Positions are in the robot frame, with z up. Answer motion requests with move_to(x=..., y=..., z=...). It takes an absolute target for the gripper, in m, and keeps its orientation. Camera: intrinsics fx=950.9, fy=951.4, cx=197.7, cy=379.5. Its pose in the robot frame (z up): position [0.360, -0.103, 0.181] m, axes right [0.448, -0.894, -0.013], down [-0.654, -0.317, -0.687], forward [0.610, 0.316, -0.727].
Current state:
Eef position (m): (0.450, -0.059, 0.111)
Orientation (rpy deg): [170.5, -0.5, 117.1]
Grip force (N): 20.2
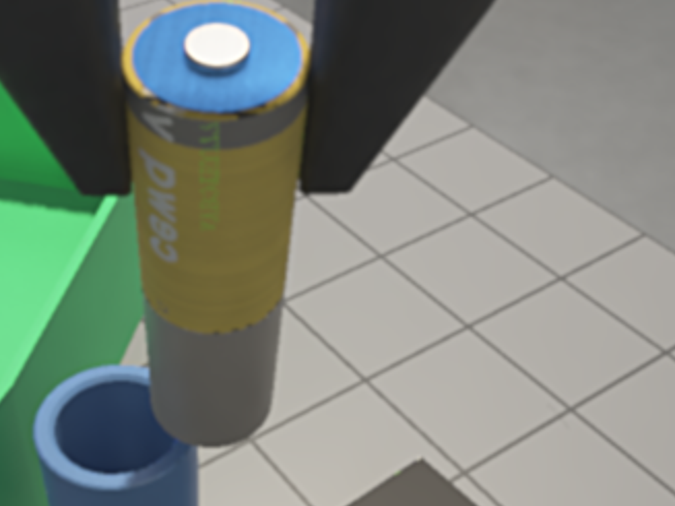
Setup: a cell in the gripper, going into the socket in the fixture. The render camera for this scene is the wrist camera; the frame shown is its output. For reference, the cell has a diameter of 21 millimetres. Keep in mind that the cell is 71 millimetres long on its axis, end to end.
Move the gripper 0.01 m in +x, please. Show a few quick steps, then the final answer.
Now at (0.450, -0.059, 0.111)
Move by (0.010, 0.000, 0.000)
x: 0.450 + 0.010 = 0.460
y: -0.059 + 0.000 = -0.059
z: 0.111 + 0.000 = 0.111
Answer: move_to(x=0.460, y=-0.059, z=0.111)
